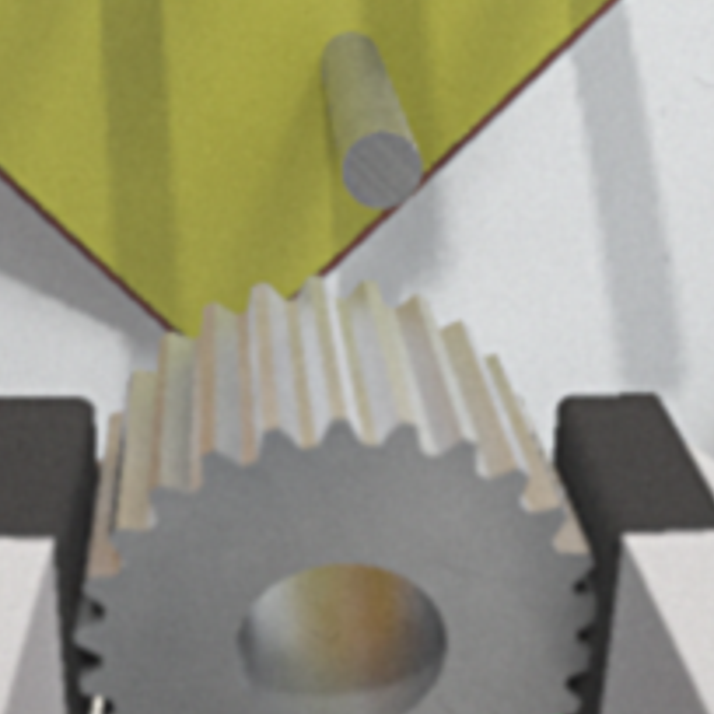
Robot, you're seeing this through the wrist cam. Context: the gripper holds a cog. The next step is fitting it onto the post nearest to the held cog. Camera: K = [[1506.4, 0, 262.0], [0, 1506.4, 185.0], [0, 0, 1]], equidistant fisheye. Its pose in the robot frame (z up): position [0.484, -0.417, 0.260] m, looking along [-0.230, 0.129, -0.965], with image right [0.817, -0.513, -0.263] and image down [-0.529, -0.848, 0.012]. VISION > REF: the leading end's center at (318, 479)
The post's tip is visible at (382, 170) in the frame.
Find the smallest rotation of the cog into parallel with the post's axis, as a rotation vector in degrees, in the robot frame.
[-2, -1, 0]
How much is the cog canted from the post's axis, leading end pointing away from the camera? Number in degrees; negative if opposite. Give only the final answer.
-1
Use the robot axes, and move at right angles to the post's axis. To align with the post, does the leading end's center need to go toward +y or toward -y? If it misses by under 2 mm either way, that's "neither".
-y
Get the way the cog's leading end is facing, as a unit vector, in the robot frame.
[-0.08, 0.40, -0.91]
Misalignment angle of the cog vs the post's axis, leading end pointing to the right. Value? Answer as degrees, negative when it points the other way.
-1
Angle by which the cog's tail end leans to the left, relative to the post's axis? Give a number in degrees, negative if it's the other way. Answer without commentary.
-1
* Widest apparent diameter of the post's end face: 80 px
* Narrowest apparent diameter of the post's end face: 76 px
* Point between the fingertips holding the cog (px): (324, 521)
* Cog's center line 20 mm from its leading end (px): (338, 629)
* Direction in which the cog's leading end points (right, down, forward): [-0.03, -0.30, 0.95]
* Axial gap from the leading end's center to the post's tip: 81.1 mm
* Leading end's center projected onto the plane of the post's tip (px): (292, 175)
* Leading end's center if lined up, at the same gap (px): (467, 470)
